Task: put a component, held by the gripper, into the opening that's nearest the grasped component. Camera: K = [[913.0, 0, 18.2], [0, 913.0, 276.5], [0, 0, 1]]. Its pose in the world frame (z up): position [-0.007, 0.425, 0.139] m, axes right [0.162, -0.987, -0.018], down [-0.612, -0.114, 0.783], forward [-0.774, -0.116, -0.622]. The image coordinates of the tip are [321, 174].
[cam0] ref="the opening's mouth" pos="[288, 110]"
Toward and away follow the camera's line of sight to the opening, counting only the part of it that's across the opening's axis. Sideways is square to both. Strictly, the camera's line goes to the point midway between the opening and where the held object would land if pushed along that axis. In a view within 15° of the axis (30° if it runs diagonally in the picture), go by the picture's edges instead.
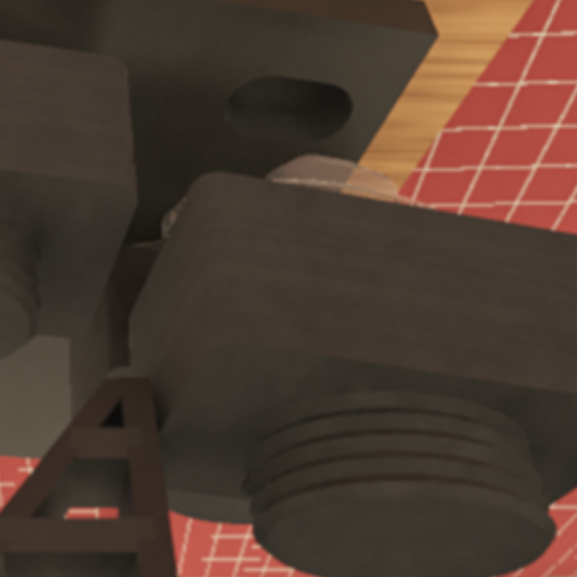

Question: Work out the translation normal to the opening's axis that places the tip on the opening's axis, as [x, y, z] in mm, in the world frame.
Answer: [-3.8, 0.2, 0.0]

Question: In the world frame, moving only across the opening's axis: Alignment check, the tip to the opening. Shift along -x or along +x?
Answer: -x

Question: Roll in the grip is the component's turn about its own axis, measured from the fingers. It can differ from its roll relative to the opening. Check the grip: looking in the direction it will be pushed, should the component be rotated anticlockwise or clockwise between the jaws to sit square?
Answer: It should be rotated anticlockwise between the jaws.

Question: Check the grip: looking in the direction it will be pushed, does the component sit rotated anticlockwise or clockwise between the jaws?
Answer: It sits rotated clockwise between the jaws.

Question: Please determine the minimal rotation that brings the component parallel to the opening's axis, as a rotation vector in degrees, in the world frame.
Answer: [2, 0, 0]

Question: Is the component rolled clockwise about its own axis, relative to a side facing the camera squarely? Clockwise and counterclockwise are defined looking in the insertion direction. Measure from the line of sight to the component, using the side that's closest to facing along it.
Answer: yes

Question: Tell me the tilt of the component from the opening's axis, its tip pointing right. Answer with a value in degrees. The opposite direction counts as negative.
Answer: 2

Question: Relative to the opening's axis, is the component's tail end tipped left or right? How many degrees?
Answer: 2 degrees left

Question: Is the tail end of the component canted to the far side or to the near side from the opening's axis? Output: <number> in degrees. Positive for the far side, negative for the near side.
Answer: -2

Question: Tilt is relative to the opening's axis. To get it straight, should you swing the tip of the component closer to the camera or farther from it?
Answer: closer

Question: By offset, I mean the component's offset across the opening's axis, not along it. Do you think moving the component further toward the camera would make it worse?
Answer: Yes
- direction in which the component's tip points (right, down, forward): [0.05, -0.77, 0.63]
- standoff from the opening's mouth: 17.3 mm
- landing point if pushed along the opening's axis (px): [299, 91]
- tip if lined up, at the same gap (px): [308, 193]
